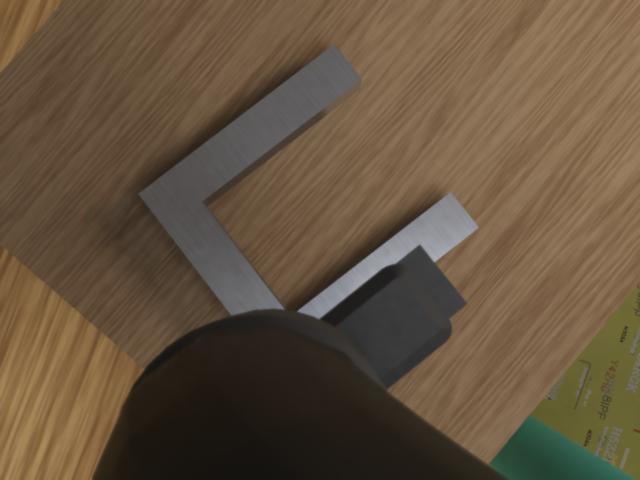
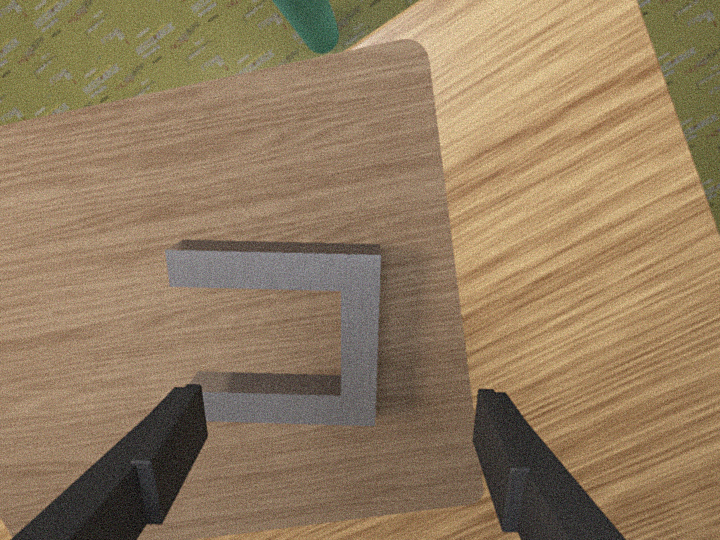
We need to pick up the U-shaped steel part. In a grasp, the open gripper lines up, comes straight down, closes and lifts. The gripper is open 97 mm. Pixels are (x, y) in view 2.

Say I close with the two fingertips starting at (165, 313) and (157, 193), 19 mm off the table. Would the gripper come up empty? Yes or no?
Yes
